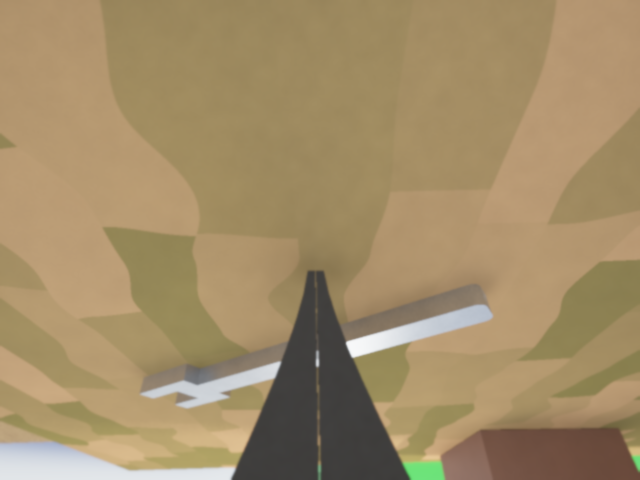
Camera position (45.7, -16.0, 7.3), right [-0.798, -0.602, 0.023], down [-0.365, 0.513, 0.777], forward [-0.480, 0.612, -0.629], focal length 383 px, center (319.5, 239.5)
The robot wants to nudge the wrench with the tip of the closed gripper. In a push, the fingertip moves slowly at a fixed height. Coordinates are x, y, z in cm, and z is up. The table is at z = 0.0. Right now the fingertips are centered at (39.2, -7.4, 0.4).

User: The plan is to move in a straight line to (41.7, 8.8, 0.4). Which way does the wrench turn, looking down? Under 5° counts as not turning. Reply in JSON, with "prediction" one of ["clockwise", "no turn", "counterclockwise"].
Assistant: {"prediction": "no turn"}

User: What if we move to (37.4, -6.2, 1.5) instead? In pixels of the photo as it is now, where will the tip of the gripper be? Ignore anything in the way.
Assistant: (339, 339)
